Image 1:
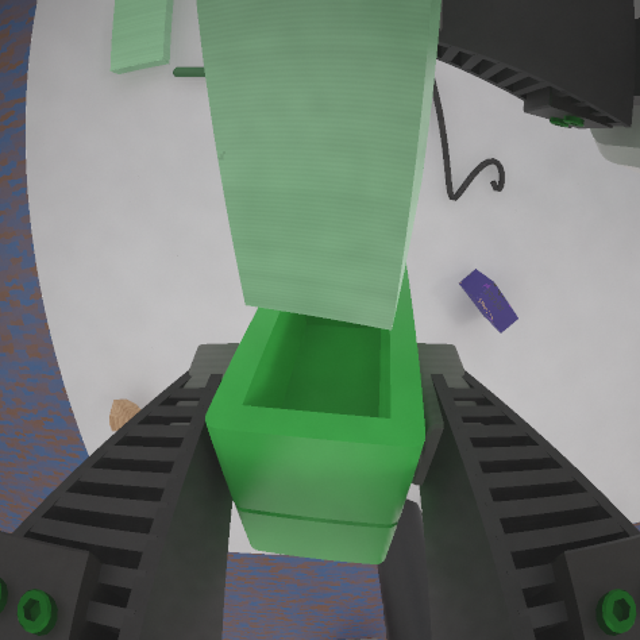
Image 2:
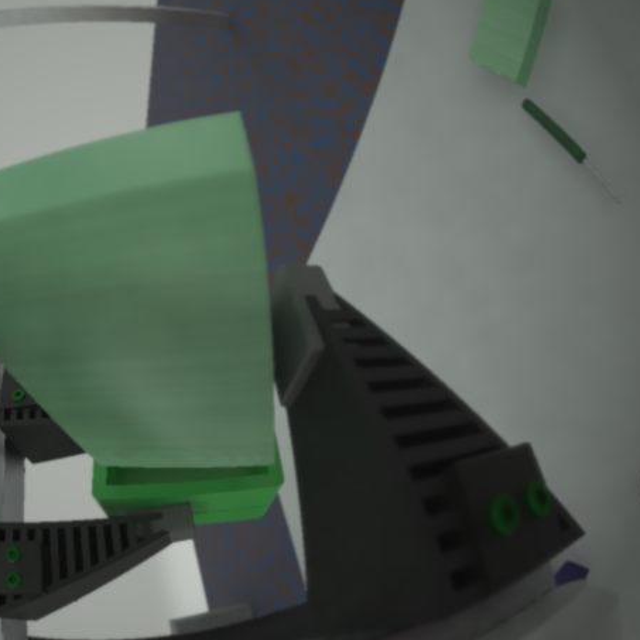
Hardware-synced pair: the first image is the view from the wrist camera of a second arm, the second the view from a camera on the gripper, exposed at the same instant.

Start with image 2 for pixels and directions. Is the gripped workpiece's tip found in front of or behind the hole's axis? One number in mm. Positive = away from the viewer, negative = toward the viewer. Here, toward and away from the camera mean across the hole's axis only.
-3.5
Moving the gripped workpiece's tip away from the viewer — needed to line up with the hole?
yes
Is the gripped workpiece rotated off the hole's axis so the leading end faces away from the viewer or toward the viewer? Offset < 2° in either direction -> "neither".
neither
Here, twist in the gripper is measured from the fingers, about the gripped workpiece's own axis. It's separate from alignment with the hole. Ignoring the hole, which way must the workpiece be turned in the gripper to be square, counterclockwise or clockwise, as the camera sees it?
It must be turned counterclockwise in the gripper.
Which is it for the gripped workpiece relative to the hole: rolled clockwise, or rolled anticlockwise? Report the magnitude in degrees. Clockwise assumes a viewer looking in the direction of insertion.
clockwise, 8°
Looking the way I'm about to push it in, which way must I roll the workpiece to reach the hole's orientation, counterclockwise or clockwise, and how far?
Counterclockwise, 8°.
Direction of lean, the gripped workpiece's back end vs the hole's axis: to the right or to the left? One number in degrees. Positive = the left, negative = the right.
+11
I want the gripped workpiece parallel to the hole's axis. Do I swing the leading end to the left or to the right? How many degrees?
left, 11°
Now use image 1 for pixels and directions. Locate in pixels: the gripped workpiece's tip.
(358, 221)
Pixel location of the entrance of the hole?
(334, 312)
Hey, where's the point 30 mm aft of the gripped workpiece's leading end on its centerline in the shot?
(365, 33)
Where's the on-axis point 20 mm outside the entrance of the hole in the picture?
(336, 207)
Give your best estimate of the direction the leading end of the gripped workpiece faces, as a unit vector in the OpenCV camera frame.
[0.01, 0.57, 0.82]
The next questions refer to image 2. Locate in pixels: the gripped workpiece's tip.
(186, 438)
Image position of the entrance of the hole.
(186, 452)
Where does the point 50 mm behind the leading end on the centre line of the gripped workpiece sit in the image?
(131, 324)
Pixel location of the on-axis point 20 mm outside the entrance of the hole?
(185, 424)
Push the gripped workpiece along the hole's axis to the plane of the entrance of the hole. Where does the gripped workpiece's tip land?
(186, 462)
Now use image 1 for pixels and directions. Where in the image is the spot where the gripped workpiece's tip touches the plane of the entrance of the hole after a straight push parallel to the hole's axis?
(353, 313)
